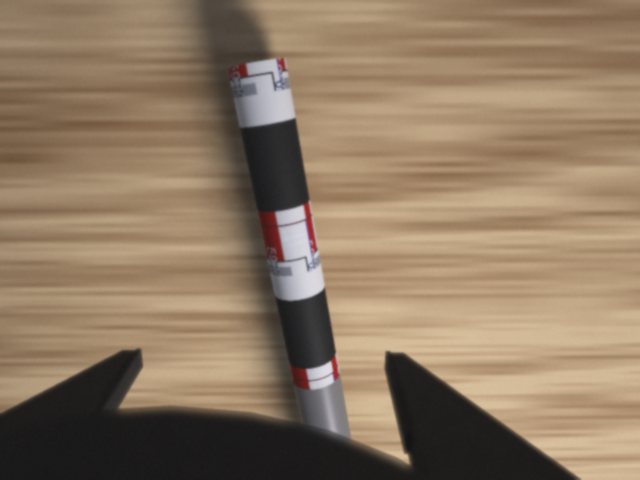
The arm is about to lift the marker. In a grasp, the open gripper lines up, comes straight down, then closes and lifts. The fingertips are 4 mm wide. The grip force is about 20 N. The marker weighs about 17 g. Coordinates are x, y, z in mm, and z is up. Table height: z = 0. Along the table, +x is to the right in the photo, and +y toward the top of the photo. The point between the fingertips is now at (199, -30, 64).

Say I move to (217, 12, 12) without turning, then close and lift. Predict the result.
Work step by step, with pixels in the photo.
Open fingertips: (254, 121) and (431, 123)
Their height above the table: 12 mm
Way in: a finger hits the marker at (251, 115).
Answer: A finger hits the marker on the way in.

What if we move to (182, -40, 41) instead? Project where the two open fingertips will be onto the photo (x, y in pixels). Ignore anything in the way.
(107, 340) and (302, 342)

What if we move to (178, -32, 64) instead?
(37, 363) and (279, 365)

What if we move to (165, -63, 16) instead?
(96, 366) and (252, 368)

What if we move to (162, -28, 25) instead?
(54, 274) and (233, 276)

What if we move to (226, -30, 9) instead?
(289, 258) and (448, 260)

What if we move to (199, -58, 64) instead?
(157, 469) and (379, 470)

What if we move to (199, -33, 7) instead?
(205, 268) and (361, 270)
